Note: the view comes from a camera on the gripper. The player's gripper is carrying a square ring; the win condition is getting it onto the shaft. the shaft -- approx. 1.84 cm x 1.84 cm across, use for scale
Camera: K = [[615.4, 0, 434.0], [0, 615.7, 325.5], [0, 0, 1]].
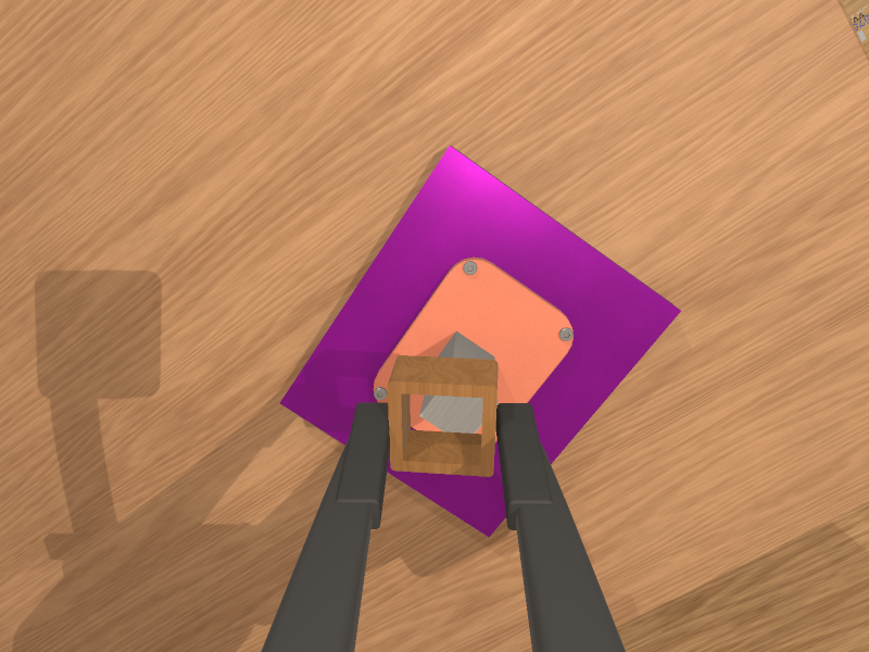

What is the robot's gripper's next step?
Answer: Swing the square ring's back end 8° closer to the camera, pivoting on its leading end. Roll it 34° clockwise, as seen from its back end. Shift the square ring 3.9 mm right and 12.3 mm farther from the camera. Then guide it straight on.
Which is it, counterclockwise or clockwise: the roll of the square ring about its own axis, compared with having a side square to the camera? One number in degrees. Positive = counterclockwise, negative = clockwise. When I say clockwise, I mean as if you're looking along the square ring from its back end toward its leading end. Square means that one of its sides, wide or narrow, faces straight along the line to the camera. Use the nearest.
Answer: 8
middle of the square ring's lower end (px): (446, 400)
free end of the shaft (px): (458, 410)
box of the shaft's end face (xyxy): [419, 373, 498, 446]
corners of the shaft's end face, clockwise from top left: (451, 373), (498, 404), (465, 446), (419, 415)
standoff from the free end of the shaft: 21.9 mm
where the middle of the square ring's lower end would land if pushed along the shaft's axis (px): (450, 373)
